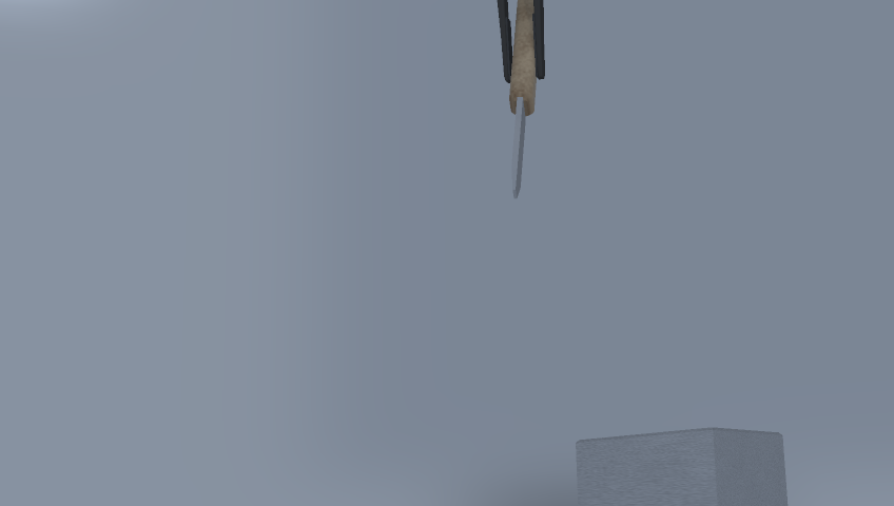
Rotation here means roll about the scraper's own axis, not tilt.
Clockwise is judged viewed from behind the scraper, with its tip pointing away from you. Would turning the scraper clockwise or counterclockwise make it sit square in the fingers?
Clockwise

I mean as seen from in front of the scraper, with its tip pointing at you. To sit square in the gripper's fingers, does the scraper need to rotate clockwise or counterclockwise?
Counterclockwise

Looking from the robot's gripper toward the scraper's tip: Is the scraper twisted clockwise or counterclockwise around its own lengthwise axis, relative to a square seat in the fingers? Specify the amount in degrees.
Counterclockwise, 9 deg
